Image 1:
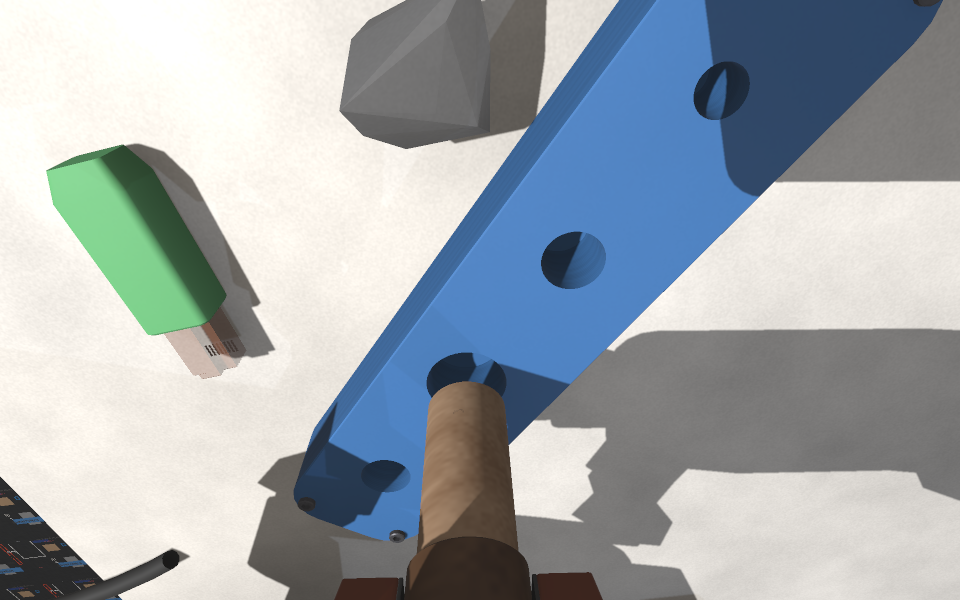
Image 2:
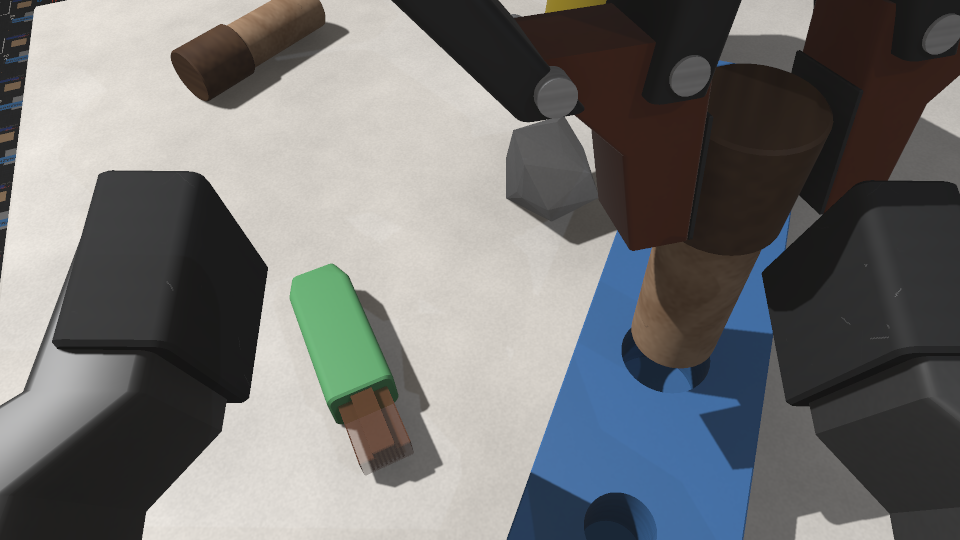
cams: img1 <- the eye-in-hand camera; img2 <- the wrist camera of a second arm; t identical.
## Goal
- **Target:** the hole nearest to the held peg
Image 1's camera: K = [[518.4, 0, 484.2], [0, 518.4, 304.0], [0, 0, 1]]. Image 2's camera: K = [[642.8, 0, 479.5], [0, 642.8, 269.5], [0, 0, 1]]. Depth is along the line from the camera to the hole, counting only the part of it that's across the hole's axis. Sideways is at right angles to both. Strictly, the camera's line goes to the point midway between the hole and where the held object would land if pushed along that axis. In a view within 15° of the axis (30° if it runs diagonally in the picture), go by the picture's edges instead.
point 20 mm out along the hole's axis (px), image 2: (685, 298)
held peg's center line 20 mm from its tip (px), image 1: (467, 488)
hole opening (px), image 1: (466, 383)
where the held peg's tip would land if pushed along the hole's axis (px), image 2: (665, 353)
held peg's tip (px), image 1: (466, 410)
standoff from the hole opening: 8.5 mm
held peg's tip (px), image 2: (673, 332)
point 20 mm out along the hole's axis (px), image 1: (467, 452)
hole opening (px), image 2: (665, 353)
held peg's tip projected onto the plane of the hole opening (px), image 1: (466, 383)
